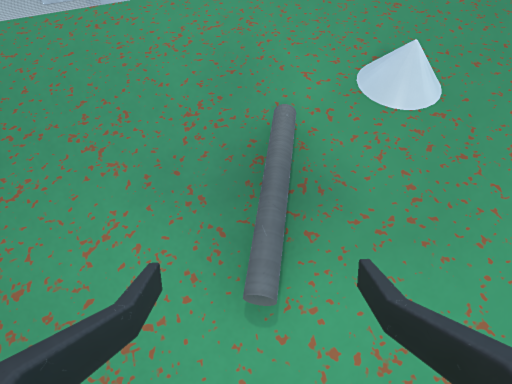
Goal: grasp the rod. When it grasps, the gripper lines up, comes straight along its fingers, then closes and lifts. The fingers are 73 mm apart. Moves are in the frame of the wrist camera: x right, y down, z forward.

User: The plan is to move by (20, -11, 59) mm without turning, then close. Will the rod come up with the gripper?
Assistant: Yes

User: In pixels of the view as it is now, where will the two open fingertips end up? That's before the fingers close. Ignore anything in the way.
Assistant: (229, 228) and (358, 225)

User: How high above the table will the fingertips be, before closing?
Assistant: 10 mm

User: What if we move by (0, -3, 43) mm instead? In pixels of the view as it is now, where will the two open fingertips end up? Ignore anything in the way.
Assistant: (187, 248) and (329, 245)

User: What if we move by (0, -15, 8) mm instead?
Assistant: (167, 234) and (351, 230)

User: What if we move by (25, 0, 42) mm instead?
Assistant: (236, 254) and (379, 251)

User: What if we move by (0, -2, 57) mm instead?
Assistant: (192, 245) and (323, 242)

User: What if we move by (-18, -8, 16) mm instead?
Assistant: (130, 246) and (302, 243)

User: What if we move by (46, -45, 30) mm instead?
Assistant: (279, 163) and (435, 160)
